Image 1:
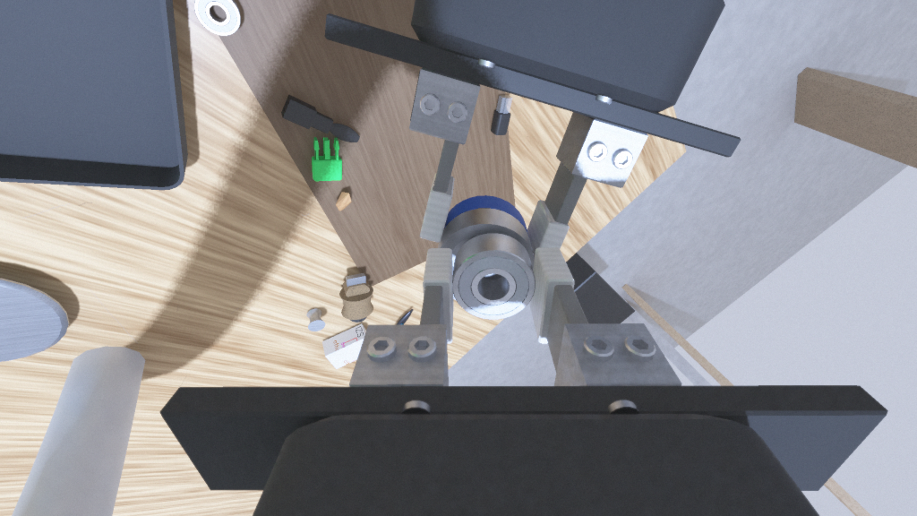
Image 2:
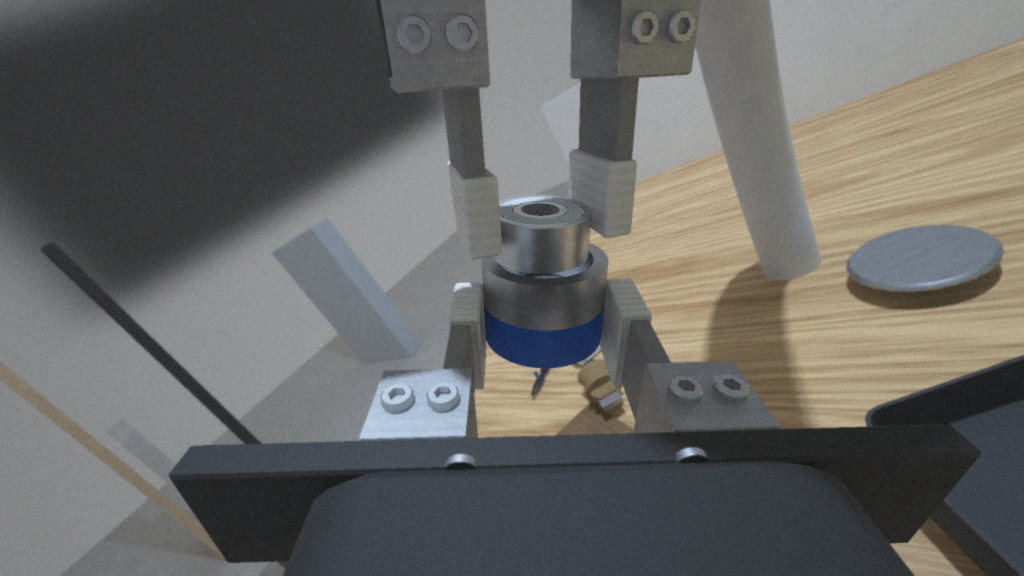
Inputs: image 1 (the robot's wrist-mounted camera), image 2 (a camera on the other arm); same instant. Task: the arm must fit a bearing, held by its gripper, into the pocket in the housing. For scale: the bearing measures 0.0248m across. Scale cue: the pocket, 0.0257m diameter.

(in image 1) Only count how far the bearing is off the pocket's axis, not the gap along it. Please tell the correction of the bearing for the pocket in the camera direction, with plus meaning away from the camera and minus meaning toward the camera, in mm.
+2.0 mm

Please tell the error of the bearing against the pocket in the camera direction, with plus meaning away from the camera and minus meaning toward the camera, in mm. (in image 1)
-2.0 mm

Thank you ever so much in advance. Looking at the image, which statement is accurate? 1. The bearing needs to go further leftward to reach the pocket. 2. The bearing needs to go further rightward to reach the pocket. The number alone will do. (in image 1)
1

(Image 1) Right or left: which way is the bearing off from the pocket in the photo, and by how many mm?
Right, 2.4 mm

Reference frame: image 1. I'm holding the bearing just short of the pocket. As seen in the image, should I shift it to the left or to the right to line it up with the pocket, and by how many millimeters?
To the left, 2.4 mm
